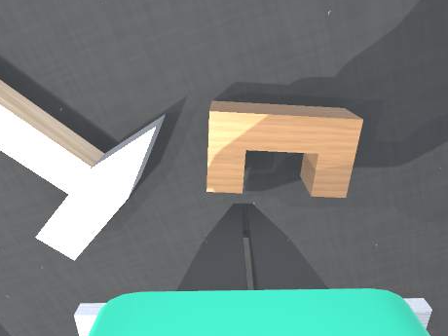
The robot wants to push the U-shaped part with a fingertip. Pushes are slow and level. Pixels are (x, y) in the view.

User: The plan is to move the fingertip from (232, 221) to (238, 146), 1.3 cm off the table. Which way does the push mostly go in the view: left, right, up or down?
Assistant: up

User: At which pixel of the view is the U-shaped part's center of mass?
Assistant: (278, 142)

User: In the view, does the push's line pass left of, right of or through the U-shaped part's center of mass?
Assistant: Left of it

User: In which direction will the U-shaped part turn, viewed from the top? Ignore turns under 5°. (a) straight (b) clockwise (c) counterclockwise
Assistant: b
